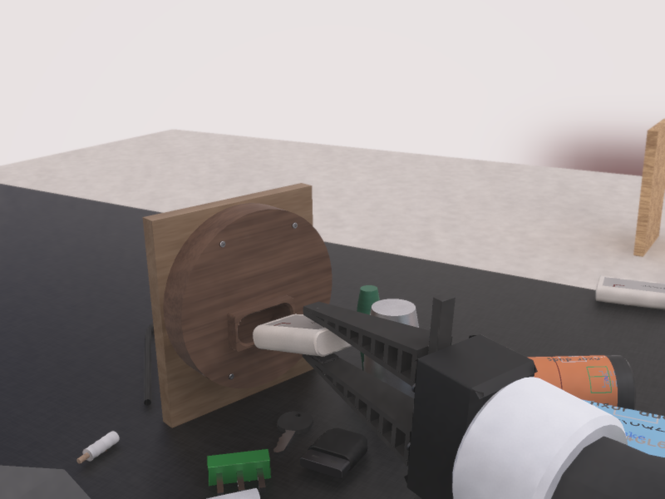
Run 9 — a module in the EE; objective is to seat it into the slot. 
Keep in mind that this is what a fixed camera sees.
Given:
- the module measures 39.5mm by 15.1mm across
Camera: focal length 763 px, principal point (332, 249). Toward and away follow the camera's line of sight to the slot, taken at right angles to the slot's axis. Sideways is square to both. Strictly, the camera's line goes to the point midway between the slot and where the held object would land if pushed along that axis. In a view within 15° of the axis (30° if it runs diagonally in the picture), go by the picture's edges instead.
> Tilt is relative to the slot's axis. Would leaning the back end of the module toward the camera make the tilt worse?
Yes

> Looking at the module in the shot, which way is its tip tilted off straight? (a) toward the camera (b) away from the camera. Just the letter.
b

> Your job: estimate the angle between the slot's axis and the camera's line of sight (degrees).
42

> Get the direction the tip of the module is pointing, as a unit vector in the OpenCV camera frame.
[-0.63, 0.03, 0.78]

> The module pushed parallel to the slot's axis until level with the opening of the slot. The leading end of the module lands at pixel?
(259, 322)

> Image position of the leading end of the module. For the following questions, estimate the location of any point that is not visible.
(277, 331)

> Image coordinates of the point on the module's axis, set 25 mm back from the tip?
(300, 333)

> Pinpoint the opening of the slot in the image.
(266, 324)

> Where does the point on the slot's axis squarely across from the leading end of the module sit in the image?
(284, 333)

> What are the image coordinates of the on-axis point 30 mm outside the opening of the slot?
(294, 338)

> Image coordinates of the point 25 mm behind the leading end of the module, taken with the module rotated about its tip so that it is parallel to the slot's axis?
(302, 343)

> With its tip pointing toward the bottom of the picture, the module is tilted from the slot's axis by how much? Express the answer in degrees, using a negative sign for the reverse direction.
12

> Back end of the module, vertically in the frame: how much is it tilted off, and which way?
12°, up

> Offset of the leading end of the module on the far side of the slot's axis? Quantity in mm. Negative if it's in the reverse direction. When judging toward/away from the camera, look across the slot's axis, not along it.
-6.0

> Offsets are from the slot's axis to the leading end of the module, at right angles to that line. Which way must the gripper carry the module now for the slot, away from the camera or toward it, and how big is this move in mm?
Away from the camera, 6.0 mm.

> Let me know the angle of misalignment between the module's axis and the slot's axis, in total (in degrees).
15
